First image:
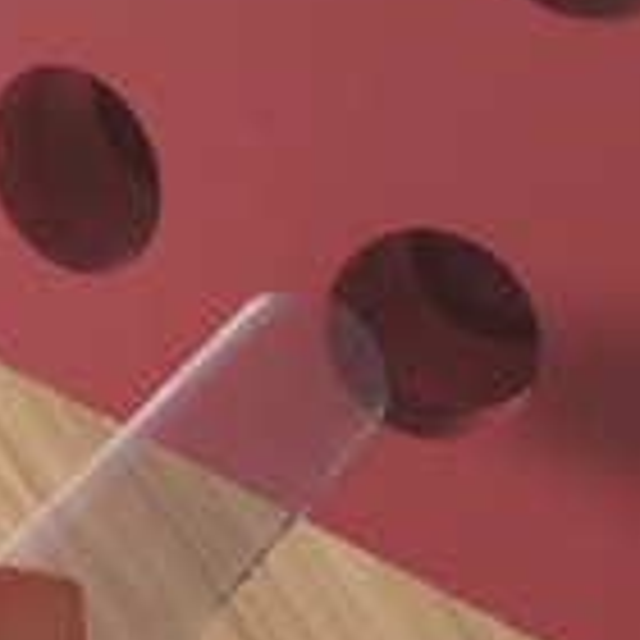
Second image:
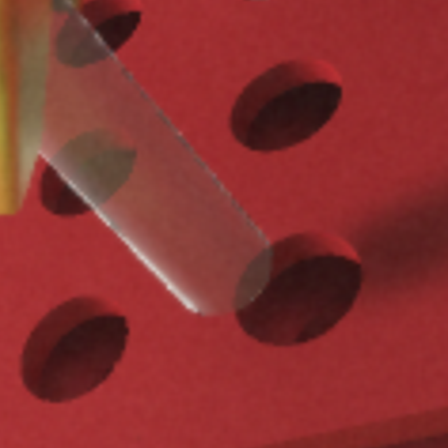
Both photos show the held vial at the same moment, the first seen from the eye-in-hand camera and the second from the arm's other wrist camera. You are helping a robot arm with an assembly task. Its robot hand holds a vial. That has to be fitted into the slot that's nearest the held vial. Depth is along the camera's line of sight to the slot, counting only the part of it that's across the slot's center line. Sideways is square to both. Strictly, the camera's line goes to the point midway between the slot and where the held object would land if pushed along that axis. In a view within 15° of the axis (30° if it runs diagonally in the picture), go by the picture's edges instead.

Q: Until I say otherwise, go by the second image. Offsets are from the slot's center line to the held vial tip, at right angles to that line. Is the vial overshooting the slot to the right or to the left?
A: left
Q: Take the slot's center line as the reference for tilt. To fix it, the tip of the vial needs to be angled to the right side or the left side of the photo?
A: It needs to be angled to the left side.
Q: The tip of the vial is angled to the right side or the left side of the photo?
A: It is angled to the right side.
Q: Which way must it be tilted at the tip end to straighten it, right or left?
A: left
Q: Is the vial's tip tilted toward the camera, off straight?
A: No.
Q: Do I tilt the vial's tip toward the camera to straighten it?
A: Yes.
